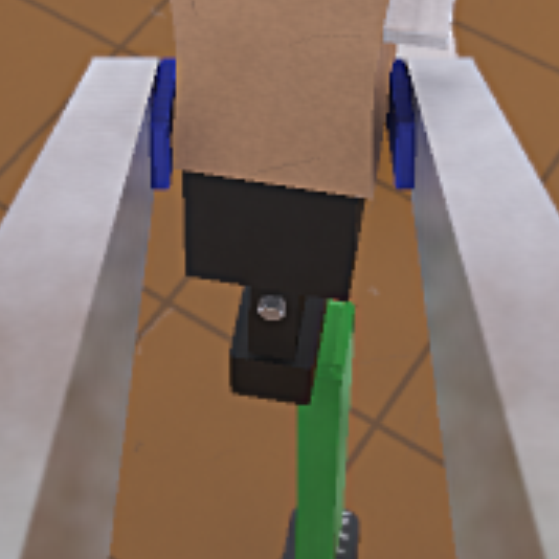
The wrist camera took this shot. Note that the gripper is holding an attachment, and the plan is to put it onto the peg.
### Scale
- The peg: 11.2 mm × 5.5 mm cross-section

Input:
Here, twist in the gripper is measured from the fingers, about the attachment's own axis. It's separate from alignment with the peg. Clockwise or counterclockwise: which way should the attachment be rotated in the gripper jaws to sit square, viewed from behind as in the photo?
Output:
Counterclockwise
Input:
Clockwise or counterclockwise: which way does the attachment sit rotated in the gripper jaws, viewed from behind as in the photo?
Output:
Clockwise
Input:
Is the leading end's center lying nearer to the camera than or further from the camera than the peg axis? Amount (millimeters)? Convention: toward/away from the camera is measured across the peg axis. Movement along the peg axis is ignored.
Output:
Nearer, 5 mm
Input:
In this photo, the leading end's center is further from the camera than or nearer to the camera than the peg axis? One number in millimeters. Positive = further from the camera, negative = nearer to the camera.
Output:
-5
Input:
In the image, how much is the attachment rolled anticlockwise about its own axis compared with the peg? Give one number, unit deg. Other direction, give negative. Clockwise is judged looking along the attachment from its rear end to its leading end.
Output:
1.0
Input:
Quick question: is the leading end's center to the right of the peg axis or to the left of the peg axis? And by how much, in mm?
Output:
Left, 6 mm
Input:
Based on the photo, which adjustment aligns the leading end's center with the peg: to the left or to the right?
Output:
Right
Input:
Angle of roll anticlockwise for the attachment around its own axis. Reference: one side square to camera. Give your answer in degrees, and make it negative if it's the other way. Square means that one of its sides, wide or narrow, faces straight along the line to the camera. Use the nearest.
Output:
-7.7
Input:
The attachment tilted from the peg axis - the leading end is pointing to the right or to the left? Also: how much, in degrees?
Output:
Left, 1.2°
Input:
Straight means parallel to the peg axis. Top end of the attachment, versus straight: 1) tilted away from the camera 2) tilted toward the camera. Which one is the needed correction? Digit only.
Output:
1
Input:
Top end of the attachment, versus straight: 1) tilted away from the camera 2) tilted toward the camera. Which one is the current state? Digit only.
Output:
2
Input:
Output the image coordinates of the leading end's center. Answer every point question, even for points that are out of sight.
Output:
[280, 343]
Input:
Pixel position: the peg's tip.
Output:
[327, 332]
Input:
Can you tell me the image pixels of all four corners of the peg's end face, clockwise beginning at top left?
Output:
[314, 293], [354, 299], [340, 373], [299, 366]
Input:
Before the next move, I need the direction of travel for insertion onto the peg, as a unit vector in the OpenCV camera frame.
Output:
[0.00, 0.67, 0.74]
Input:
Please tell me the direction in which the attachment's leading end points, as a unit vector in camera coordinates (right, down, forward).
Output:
[-0.02, 0.64, 0.77]
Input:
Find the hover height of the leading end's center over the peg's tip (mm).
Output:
5 mm
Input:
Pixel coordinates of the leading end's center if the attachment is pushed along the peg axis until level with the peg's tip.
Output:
[280, 366]
